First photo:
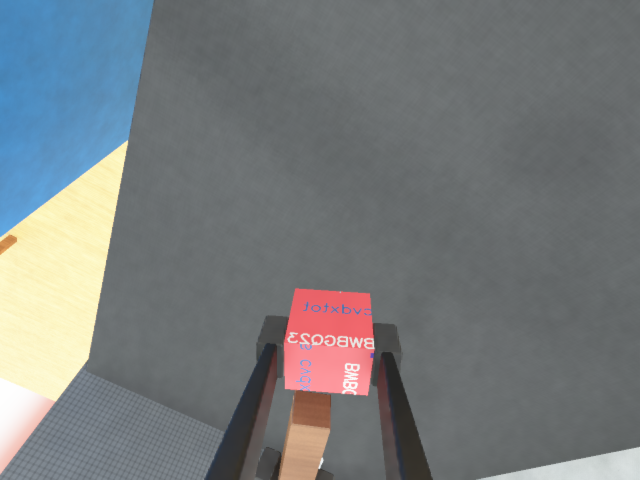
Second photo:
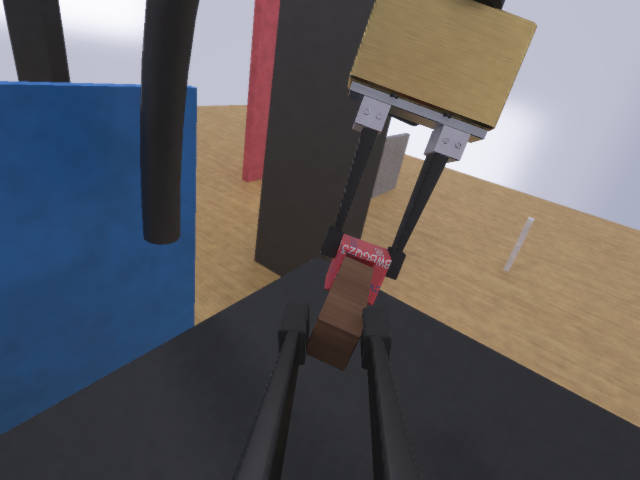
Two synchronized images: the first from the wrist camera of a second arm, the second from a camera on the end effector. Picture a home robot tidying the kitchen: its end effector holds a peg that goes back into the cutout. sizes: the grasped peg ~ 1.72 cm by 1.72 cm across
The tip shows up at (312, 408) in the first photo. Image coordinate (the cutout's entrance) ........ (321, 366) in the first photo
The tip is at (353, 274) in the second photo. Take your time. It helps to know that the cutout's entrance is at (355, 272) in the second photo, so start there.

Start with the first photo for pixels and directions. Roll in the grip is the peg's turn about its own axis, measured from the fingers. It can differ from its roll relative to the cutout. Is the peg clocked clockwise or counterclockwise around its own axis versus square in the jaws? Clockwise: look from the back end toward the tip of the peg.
Clockwise
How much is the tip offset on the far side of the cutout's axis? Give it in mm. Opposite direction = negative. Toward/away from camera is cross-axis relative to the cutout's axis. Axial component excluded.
-5
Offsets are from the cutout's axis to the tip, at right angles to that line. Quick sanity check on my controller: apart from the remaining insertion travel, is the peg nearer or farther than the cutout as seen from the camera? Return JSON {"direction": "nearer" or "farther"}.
{"direction": "nearer"}
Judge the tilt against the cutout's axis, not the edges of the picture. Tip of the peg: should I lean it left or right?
Left.
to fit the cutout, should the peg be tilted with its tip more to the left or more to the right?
left
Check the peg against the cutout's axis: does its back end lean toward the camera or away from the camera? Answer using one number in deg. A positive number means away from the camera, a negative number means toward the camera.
4
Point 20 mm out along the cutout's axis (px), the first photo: (320, 397)
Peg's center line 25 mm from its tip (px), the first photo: (304, 438)
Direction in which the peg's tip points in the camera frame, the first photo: [0.15, -0.82, -0.54]
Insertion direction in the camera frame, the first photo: [0.03, -0.87, -0.49]
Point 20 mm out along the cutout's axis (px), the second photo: (355, 284)
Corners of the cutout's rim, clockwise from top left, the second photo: (346, 254), (374, 264), (363, 290), (335, 280)
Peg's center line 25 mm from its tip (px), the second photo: (347, 292)
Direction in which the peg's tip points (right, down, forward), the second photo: [0.20, -0.27, 0.94]
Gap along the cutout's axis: 21 mm
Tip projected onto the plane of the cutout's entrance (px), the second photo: (352, 262)
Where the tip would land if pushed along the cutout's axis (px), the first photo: (313, 376)
